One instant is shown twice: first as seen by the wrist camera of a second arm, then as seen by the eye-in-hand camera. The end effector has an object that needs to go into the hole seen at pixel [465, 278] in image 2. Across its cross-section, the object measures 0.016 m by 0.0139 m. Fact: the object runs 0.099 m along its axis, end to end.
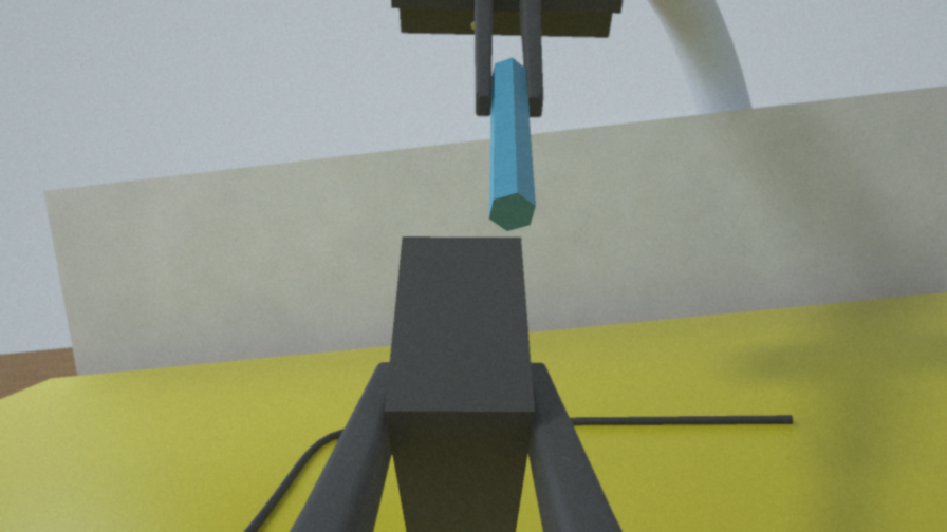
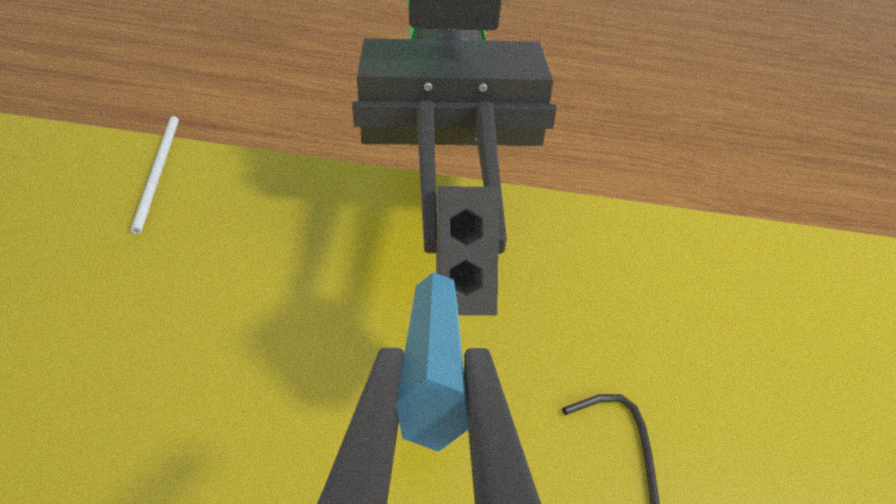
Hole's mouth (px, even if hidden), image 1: (467, 342)
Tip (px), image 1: (512, 212)
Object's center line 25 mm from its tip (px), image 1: (511, 169)
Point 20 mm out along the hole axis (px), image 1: (467, 287)
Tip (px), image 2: (436, 293)
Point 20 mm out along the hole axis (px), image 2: (469, 285)
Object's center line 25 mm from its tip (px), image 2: (435, 312)
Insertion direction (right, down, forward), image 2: [-0.05, -0.09, 0.99]
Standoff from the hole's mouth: 5.07 cm
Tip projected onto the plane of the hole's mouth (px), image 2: (433, 275)
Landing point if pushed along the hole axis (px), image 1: (520, 339)

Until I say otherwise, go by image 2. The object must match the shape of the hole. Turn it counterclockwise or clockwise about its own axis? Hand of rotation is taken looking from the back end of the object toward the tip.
Clockwise

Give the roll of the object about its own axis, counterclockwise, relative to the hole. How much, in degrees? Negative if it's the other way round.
8.9

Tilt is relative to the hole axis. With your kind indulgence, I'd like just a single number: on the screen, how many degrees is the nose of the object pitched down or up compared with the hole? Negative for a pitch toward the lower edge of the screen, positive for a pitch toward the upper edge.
+5.1°

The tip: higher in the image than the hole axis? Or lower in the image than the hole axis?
Higher

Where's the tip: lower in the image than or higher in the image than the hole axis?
Higher

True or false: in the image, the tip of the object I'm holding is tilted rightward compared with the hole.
True

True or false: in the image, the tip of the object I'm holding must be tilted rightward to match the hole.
False

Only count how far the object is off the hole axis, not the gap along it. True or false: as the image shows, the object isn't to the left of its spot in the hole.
False

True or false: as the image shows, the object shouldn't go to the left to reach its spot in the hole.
True

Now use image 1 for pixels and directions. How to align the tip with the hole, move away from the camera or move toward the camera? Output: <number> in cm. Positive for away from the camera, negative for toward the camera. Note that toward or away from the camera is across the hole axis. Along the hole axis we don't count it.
0.08

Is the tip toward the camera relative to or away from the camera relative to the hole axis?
Toward

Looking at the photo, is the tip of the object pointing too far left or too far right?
It's pointing too far left.

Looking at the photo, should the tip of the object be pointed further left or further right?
It should be pointed further right.

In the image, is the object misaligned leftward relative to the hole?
No

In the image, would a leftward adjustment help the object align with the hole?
Yes

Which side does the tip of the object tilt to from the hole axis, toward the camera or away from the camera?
Toward
